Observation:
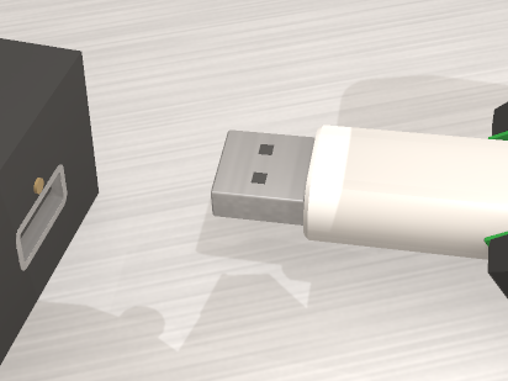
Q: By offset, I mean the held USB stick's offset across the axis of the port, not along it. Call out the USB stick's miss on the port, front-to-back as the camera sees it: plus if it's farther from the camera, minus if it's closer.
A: +10.1 mm

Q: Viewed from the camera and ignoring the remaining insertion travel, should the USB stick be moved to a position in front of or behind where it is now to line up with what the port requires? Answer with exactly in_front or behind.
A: in_front

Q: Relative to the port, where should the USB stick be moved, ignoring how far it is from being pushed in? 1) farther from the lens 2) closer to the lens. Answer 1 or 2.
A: 2

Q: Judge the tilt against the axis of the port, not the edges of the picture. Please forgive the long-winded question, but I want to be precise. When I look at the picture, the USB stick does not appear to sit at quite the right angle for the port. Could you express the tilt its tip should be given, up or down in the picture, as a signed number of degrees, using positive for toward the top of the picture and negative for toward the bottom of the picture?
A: +5°

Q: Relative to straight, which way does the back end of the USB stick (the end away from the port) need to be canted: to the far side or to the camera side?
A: Camera side

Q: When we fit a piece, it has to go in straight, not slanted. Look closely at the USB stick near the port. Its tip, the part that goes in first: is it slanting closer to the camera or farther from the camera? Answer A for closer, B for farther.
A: A

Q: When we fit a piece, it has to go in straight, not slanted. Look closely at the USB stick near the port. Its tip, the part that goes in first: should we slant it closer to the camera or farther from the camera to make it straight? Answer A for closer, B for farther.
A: B

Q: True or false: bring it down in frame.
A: True
